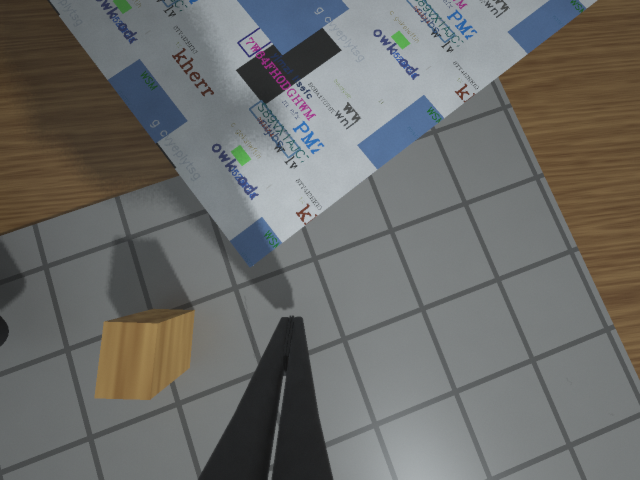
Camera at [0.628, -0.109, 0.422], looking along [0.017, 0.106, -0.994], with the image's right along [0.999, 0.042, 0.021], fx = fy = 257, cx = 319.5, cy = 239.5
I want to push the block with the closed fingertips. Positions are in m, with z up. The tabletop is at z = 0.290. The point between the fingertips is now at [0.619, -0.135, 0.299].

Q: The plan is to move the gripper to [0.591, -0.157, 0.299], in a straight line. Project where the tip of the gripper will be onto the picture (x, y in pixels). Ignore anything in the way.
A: [227, 371]

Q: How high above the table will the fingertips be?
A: 0.009 m

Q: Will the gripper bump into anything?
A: No.

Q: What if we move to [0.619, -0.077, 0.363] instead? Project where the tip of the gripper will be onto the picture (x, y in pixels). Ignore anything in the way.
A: [282, 133]

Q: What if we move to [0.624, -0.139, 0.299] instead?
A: [302, 331]

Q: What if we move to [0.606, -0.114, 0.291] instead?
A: [270, 275]
